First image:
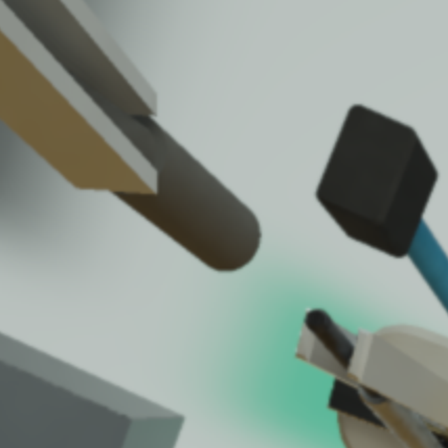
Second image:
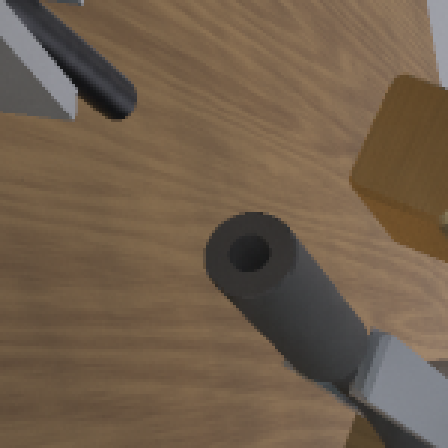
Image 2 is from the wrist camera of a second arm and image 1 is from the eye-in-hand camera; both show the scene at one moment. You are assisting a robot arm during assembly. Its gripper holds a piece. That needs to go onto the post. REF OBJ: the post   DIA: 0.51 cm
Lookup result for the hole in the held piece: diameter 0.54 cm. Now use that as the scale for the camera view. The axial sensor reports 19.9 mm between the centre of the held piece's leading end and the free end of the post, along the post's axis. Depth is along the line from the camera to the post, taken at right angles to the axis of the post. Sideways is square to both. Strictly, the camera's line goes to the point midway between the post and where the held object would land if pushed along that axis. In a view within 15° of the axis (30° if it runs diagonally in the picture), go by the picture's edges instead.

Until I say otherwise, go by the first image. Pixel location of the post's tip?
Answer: (315, 318)

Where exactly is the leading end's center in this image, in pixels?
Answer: (228, 238)

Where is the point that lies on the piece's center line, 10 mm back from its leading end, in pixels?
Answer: (180, 197)

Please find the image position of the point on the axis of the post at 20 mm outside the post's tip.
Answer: (263, 256)

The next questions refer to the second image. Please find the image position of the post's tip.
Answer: (122, 103)

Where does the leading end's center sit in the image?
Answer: (249, 253)

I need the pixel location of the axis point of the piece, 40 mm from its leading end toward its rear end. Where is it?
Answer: (393, 419)

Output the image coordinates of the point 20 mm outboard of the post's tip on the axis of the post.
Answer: (245, 204)

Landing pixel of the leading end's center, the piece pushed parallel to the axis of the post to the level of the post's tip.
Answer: (128, 161)

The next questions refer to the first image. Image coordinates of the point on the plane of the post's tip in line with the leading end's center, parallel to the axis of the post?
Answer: (285, 302)

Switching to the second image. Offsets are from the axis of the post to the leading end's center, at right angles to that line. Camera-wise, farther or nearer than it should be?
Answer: Nearer

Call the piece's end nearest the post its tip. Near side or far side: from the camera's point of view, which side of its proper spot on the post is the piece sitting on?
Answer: Near side

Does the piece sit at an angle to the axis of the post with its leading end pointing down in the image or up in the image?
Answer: Up

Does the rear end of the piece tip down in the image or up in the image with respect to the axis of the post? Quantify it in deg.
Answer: Down, 11°
